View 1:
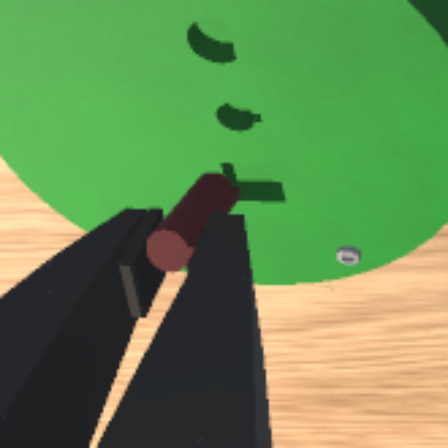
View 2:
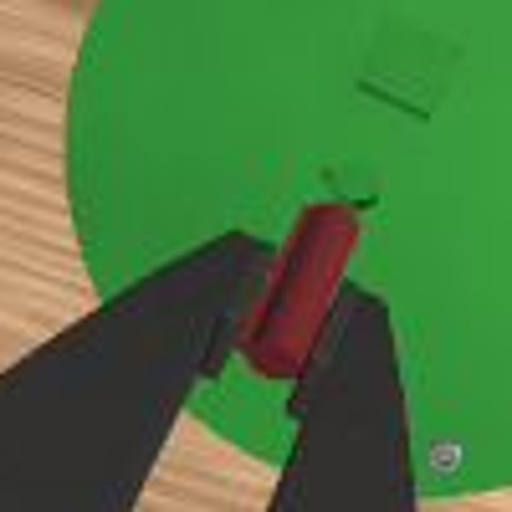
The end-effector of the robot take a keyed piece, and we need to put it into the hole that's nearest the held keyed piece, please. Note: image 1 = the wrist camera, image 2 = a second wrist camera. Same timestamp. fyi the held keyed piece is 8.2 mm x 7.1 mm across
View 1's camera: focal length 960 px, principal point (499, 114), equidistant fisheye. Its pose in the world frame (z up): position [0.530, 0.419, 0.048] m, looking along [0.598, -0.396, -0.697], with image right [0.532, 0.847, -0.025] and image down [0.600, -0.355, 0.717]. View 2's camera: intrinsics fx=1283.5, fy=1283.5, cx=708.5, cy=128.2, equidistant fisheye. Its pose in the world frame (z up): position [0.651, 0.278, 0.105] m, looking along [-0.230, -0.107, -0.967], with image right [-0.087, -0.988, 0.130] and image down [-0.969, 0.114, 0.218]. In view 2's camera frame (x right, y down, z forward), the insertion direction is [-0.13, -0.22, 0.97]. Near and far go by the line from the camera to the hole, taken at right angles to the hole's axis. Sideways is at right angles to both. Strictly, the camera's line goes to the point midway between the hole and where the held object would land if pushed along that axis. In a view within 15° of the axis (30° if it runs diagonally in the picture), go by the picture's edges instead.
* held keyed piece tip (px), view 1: (214, 190)
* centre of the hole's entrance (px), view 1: (235, 117)
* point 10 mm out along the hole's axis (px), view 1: (223, 157)
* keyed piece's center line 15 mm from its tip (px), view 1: (187, 226)
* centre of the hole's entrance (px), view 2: (353, 186)
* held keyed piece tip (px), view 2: (334, 222)
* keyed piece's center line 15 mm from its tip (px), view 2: (297, 305)
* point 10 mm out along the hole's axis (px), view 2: (343, 205)
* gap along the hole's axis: 17.6 mm
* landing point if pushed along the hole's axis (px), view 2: (353, 186)
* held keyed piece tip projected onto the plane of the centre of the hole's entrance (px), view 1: (235, 117)
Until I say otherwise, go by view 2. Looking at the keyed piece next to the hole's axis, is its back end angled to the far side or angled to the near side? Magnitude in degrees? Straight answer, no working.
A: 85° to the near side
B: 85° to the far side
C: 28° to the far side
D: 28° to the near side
C
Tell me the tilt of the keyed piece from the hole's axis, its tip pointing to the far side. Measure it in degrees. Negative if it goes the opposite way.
-28
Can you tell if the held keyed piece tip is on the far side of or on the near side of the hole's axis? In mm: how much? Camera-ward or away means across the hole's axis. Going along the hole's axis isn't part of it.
0.0 mm
